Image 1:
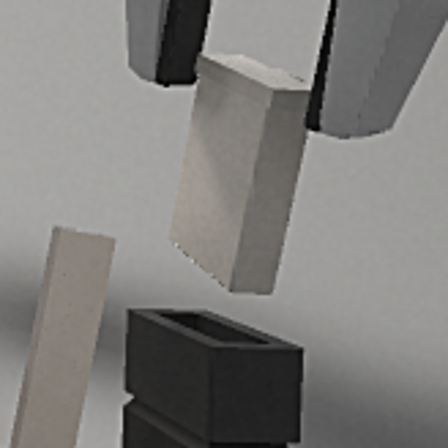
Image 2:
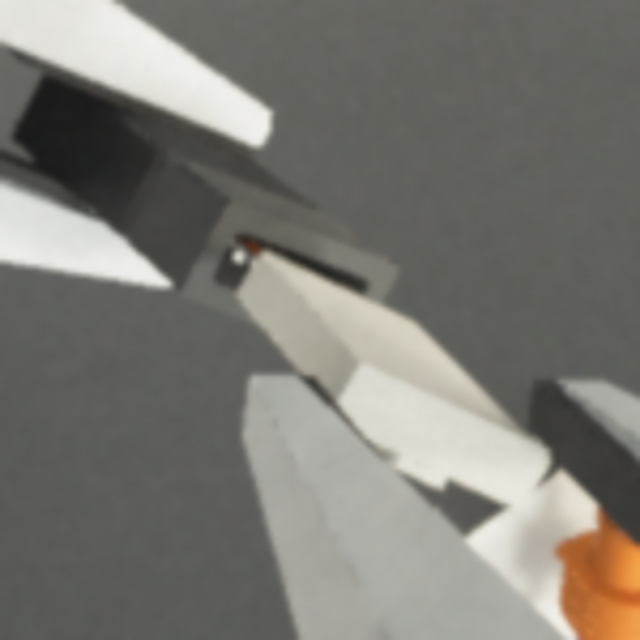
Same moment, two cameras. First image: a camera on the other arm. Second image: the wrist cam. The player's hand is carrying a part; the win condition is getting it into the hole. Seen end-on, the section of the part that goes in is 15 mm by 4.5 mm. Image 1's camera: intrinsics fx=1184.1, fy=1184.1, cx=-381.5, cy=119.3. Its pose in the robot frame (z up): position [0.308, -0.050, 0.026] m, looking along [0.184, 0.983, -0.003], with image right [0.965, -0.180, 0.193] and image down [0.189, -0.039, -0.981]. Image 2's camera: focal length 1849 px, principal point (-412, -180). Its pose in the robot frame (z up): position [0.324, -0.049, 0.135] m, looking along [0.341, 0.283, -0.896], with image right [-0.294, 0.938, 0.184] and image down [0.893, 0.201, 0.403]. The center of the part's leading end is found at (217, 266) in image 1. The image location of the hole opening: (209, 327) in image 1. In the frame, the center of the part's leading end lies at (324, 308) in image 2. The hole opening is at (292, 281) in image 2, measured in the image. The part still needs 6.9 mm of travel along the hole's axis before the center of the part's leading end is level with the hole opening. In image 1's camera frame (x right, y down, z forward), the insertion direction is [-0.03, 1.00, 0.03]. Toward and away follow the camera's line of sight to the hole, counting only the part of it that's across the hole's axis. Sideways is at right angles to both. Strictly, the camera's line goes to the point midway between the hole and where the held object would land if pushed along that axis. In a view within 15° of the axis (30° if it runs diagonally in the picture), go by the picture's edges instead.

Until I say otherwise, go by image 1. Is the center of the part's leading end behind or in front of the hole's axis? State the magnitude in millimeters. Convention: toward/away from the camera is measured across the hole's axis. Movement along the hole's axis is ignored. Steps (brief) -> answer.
Image 1: leading end at (217, 266), hole at (209, 327)
Image 2: leading end at (324, 308), hole at (292, 281)
Let g be the gap along the axis, d the offset away from image 1's camera, and s the offset to the right in image 1
s ≈ 0.5 mm
In image 1 it looks 6.5 mm out along the axis: 0.98 g + 0.17 d = 6.5
In image 2 it looks 3.3 mm out along the axis: 0.69 g + 0.7 d - 0.15 s = 3.3
Solving: g = 7.0 mm, d = -2.1 mm
=> in front, 2.1 mm
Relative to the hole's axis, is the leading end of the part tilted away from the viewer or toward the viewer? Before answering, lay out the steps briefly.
If it were straight, the part would be seen about 83° from end-on
It's seen about 72° from end-on
Its tail end leans 83 - 72 = 11° toward the viewer, so its leading end points away from the viewer
=> away
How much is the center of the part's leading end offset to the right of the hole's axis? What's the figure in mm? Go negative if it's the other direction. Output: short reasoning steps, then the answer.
Leading end at (217, 266), hole at (209, 327)
Gap along the axis ≈ 6.9 mm
Pushed straight in, it lands at (214, 331)
Its miss has a component of 5.4 px to the right
Scale that way ≈ 10.43 px/mm
Offset = 5.4 / 10.43 = 0.5 mm
=> 0.5
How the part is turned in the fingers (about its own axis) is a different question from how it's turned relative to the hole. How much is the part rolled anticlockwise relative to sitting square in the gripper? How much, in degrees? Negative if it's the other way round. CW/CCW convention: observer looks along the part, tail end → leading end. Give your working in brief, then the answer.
Across its leading end, its midline runs from (196, 265) to (238, 267)
Square in the fingers, that would run from (201, 268) to (232, 264)
So it's rolled about 24° clockwise
=> -24
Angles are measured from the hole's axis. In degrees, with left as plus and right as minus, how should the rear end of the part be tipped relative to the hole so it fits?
+8°
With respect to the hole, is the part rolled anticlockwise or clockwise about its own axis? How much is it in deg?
clockwise, 1°
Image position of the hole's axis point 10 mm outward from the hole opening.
(213, 235)
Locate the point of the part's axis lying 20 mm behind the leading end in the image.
(253, 84)
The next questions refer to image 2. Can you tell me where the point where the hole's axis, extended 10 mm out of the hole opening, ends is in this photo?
(362, 338)
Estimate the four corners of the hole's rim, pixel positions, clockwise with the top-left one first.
(237, 229), (372, 280), (344, 331), (209, 281)
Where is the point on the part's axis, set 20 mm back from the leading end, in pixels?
(432, 426)
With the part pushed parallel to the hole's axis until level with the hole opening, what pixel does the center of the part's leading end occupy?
(276, 269)
